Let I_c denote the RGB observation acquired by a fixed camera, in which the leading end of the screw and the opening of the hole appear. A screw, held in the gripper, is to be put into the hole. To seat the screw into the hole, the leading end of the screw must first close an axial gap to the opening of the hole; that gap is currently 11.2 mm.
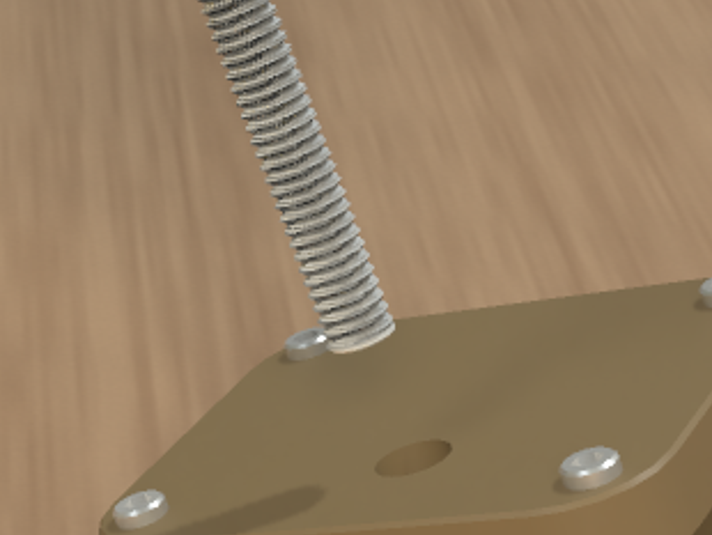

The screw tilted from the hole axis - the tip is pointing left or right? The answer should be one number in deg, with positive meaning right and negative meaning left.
1
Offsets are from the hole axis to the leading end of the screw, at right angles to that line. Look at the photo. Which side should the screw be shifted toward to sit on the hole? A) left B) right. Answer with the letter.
B
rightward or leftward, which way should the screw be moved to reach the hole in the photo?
rightward
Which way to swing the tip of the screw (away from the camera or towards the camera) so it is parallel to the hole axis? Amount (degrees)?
Away, 2 degrees
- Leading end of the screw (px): (362, 339)
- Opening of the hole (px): (413, 458)
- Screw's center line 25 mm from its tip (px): (257, 59)
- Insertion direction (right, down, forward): [0.34, 0.92, 0.20]
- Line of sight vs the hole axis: 69 degrees
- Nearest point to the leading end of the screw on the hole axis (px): (371, 336)
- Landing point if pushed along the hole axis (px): (404, 461)
